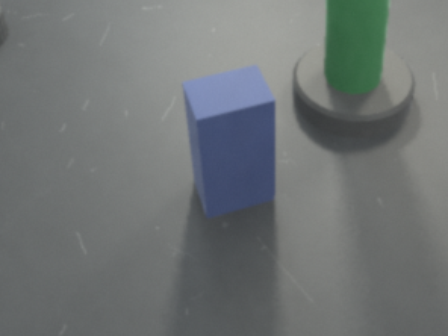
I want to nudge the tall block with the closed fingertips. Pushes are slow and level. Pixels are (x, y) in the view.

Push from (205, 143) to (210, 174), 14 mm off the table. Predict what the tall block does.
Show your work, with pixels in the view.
In the view, it goes mostly down.
The center of mass is at (231, 143). Projected to the push's height, it's at (233, 176).
The push's line passes left of the center of mass.
Pushing down, left of the center of mass, turns it counterclockwise.
Answer: It slides, and turns counterclockwise by about 20° (seen from above).
